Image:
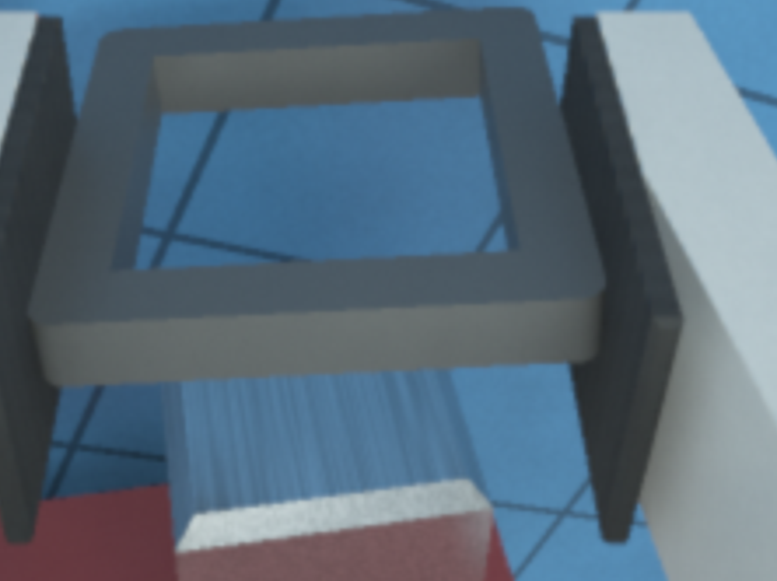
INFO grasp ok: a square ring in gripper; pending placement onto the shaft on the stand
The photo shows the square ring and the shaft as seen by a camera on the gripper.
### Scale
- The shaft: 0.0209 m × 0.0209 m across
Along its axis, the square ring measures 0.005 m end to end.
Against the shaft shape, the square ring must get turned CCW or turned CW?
CCW
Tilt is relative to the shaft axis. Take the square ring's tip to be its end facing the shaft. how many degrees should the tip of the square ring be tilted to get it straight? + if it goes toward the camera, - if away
-3°
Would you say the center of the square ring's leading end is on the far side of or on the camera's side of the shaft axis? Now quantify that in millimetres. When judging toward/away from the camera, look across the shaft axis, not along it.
9.6 mm to the far side
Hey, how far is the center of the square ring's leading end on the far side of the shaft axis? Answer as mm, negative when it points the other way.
9.6
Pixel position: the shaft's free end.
(311, 391)
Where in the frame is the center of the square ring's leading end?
(320, 203)
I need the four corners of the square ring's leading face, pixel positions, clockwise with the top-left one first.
(112, 86), (531, 62), (606, 364), (38, 391)
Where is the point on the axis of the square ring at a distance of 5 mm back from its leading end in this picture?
(315, 146)
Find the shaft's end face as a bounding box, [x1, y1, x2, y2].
[173, 288, 467, 515]
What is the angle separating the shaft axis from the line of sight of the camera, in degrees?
41
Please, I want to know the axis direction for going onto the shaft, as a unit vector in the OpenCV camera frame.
[0.00, 0.80, 0.60]
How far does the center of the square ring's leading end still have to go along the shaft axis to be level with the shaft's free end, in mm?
9.2 mm
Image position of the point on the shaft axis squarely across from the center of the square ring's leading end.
(311, 298)
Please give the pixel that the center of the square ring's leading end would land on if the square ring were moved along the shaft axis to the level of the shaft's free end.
(319, 294)
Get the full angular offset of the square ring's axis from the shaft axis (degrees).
5
